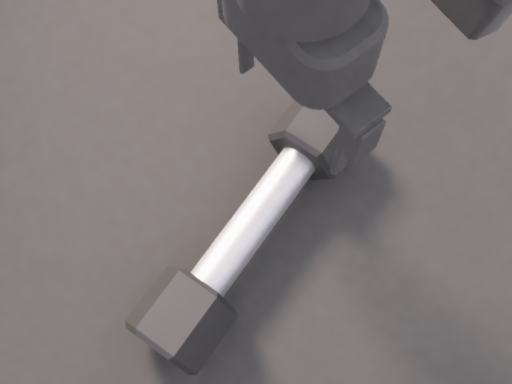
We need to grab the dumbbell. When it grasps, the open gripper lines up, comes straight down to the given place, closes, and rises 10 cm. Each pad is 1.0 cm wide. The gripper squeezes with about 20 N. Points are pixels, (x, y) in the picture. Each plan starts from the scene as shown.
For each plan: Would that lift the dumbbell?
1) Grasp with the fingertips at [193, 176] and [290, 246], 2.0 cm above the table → Yes
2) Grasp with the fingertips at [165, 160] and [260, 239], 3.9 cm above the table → No
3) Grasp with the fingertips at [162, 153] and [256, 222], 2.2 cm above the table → No
